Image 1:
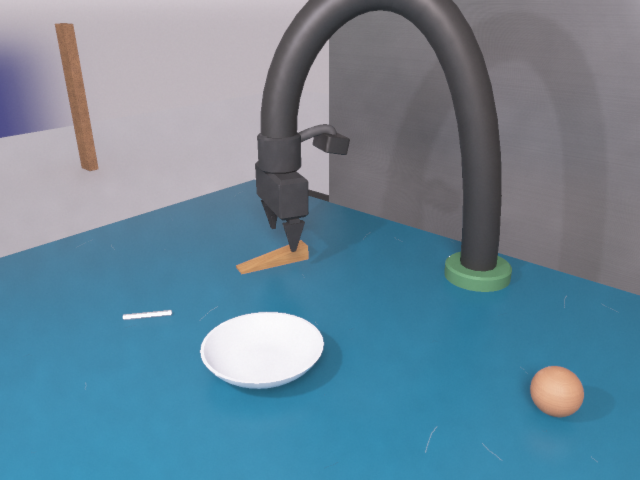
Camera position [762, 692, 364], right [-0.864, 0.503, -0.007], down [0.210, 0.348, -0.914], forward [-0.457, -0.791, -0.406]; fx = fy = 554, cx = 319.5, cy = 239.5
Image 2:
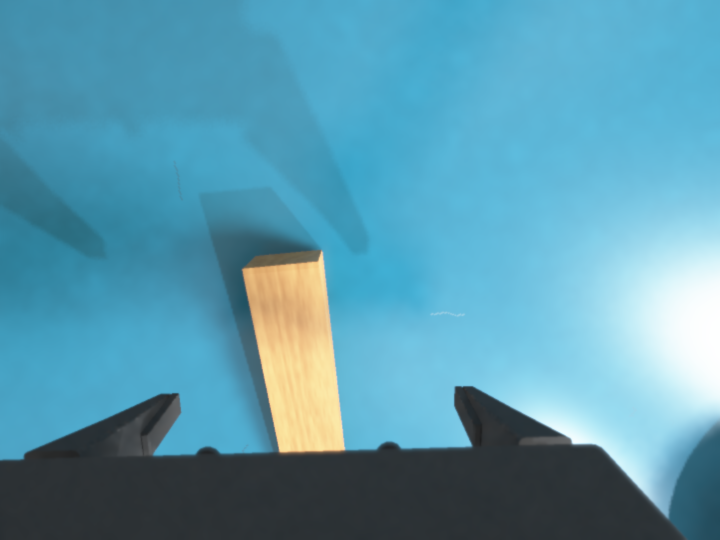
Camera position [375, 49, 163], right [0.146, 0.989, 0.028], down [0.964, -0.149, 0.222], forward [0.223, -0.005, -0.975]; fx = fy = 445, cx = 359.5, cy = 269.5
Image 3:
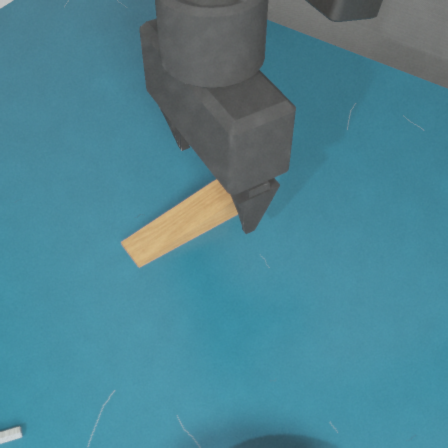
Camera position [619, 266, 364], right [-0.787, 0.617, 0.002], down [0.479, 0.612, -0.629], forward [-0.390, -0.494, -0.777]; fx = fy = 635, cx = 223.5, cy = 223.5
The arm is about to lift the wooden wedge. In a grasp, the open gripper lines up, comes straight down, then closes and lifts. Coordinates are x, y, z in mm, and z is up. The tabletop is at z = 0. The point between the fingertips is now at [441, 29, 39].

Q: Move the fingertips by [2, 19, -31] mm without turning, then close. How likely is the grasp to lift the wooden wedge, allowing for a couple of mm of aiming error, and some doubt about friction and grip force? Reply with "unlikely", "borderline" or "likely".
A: borderline

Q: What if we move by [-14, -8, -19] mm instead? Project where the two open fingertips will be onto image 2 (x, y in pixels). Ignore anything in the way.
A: [168, 339] and [413, 334]

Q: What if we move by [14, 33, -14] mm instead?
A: [301, 405] and [543, 399]

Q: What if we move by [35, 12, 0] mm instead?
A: [244, 495] and [502, 487]

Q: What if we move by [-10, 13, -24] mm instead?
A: [235, 336] and [471, 331]
